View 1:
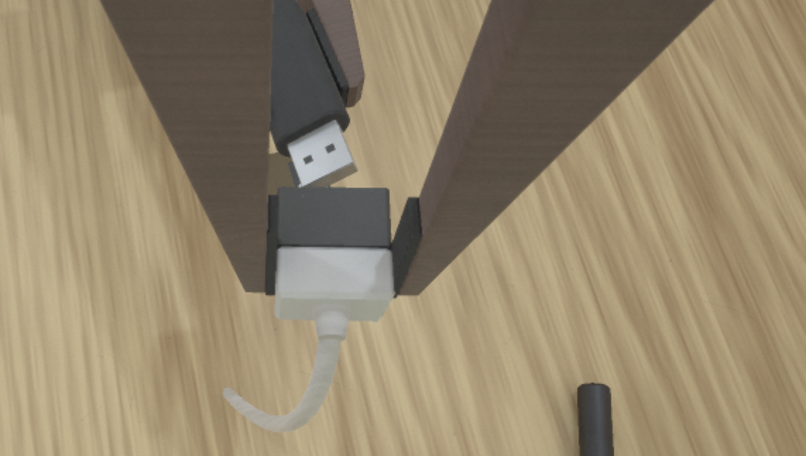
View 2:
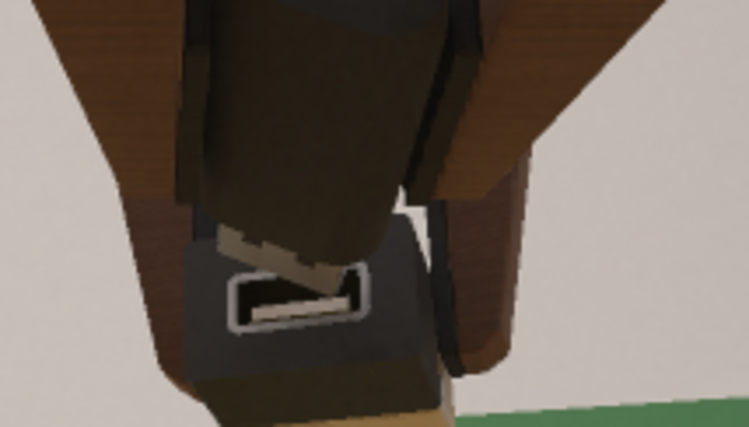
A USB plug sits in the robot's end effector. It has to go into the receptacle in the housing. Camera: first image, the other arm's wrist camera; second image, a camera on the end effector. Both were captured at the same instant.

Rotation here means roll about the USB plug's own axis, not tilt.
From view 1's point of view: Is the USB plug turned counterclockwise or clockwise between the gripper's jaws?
Counterclockwise
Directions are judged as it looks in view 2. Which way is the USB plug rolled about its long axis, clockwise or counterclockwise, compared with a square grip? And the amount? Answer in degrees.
23.6° clockwise
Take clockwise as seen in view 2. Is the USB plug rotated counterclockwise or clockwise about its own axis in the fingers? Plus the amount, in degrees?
23.6° clockwise
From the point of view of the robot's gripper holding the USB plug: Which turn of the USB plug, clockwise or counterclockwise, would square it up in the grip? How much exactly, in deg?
23.6° counterclockwise
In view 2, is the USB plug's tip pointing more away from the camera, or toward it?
Away
